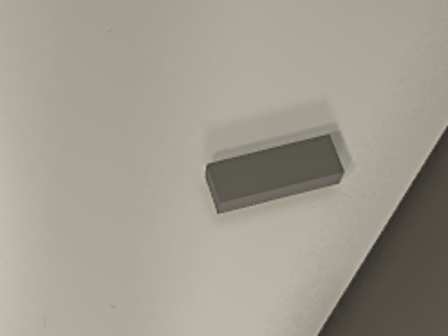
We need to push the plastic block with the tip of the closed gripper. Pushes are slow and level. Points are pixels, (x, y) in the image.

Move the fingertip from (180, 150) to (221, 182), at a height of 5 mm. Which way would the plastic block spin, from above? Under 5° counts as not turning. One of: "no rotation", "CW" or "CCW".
CCW

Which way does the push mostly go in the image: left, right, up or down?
right
